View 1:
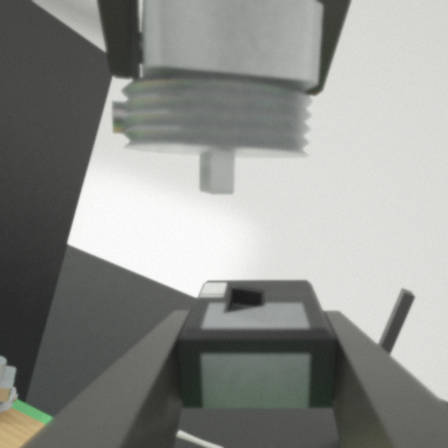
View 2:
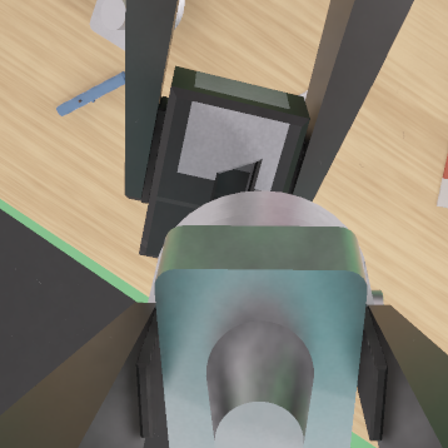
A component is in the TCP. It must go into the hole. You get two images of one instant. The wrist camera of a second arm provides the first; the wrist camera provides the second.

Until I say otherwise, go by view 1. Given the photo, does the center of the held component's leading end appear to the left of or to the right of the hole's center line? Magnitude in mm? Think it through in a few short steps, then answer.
Tip at (216, 193), hole at (245, 297)
Gap along the axis ≈ 23.4 mm
Pushed straight in, it lands at (219, 297)
Its miss has a component of 26.4 px to the left
Scale that way ≈ 4.37 px/mm
Offset = 26.4 / 4.37 = 6.0 mm
So: Left, 6.0 mm
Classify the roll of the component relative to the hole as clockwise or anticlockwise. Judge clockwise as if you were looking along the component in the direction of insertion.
Anticlockwise
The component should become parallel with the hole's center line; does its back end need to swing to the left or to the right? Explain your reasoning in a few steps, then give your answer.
Tip at (216, 193)
30 mm back along its center line: (219, 38)
If it were straight, that would be at (213, 36)
The difference has a component of 6.4 px to the right
At about 5.08 px/mm, that's 6.4 / 5.08 = 1.3 mm
Its back end leans asin(1.3 / 30) = 2° that way, so its tip points to the left
So: Left
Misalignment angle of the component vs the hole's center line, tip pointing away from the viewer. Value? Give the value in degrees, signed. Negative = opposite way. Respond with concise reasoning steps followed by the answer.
Tip at (216, 193)
30 mm back along its center line: (219, 38)
If it were straight, that would be at (213, 36)
The difference has a component of 1.5 px away from the viewer
At about 1.25 px/mm, that's 1.5 / 1.25 = 1.2 mm
Its back end leans asin(1.2 / 30) = 2° that way, so its tip points toward the viewer
So: -2
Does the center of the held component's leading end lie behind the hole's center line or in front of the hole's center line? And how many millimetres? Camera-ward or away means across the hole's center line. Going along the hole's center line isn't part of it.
0.0 mm
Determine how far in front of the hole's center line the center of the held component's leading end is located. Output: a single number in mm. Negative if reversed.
0.0
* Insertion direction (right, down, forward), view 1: [0.00, 0.96, 0.29]
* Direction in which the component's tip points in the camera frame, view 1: [-0.04, 0.97, 0.25]
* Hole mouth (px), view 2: (229, 203)
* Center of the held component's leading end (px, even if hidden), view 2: (261, 263)
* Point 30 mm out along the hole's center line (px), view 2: (230, 276)
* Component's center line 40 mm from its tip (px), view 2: (259, 412)
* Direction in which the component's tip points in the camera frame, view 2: [0.01, -0.56, 0.83]
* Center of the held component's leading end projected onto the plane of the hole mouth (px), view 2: (256, 208)
